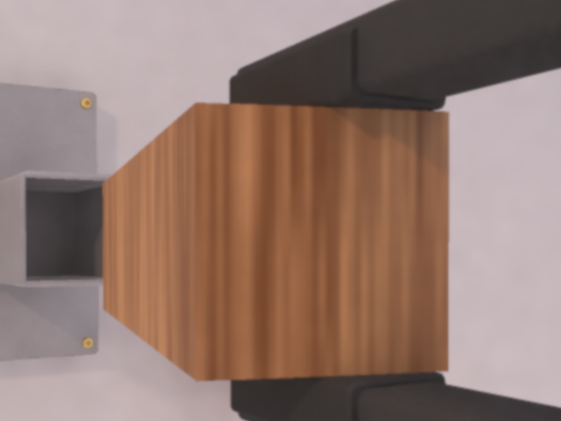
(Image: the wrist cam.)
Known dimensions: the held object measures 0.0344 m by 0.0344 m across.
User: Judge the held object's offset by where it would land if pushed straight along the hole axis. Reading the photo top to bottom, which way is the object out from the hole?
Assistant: Toward the bottom
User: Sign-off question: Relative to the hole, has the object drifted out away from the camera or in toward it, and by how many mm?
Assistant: Out away from the camera, 2.1 mm
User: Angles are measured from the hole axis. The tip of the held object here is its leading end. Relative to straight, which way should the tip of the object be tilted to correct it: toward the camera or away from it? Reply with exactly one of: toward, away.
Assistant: toward
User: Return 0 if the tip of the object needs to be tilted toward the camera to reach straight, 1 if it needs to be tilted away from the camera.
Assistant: 0
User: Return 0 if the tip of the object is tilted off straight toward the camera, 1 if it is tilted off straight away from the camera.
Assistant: 1
